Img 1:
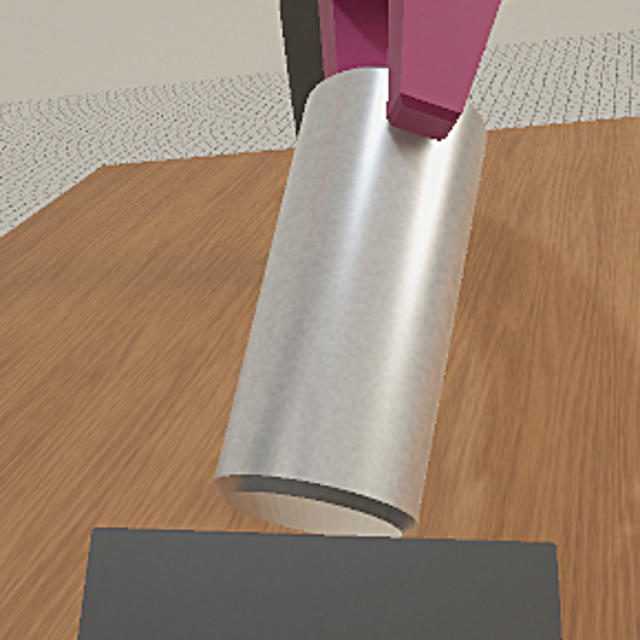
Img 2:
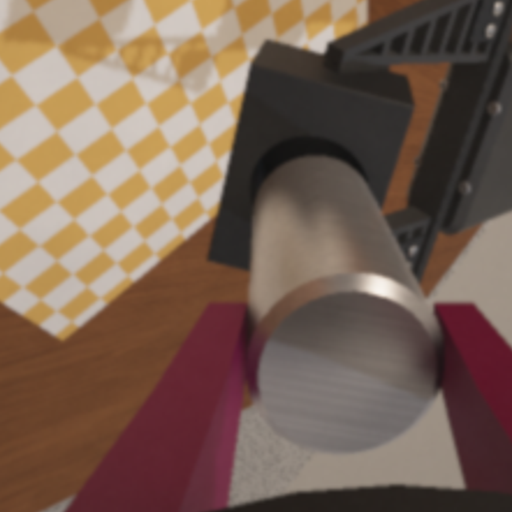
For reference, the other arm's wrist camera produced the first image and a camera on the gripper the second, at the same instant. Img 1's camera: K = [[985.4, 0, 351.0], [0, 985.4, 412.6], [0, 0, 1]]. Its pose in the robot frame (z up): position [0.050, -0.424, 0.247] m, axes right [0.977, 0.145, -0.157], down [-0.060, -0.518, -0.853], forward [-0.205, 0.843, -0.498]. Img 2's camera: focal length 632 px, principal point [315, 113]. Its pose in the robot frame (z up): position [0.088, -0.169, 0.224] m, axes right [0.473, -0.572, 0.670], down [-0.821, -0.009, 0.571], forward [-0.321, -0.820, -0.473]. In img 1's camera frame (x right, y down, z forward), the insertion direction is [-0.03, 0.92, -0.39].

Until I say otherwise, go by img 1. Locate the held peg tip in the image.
[312, 517]

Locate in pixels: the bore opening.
[320, 571]

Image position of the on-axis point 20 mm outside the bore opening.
[324, 448]

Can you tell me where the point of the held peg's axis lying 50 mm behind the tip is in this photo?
[374, 228]

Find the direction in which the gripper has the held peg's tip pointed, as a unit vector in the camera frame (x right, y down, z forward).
[-0.19, 0.94, -0.29]

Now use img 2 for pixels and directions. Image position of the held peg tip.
[313, 211]

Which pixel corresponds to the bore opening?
[309, 191]

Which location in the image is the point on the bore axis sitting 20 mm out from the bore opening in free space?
[302, 228]

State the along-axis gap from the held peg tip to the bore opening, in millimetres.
7.7 mm

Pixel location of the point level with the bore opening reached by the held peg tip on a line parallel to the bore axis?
[315, 198]

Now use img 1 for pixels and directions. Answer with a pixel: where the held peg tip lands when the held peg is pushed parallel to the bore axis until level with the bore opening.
[310, 567]

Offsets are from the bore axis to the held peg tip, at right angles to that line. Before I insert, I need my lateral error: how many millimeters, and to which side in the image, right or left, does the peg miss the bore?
1.5 mm, left

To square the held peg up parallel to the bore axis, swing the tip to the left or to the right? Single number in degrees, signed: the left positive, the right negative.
-9.5

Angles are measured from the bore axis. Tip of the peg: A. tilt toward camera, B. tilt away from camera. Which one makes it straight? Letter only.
A

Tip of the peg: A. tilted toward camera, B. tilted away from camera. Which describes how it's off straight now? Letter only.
B

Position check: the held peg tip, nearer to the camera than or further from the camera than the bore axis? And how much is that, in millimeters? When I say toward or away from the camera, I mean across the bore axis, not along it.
nearer, 2.2 mm

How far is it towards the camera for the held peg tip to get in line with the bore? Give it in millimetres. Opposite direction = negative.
-2.2

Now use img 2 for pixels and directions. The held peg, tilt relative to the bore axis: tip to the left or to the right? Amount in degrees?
left, 7.1°
